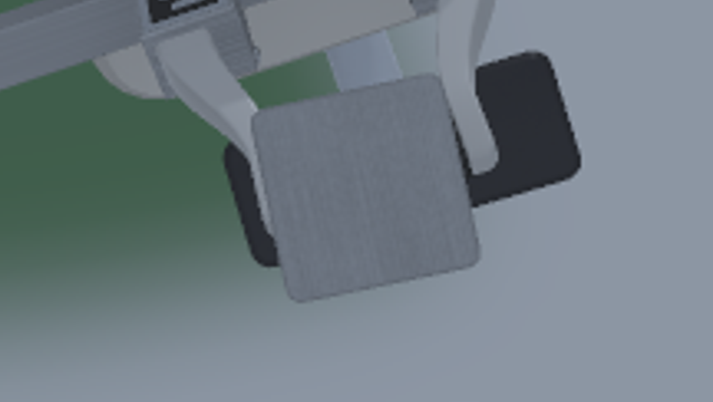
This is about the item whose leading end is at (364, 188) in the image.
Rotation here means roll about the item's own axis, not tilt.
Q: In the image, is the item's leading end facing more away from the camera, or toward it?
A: Toward

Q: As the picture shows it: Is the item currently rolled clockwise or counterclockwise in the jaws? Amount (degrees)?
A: Clockwise, 6 degrees
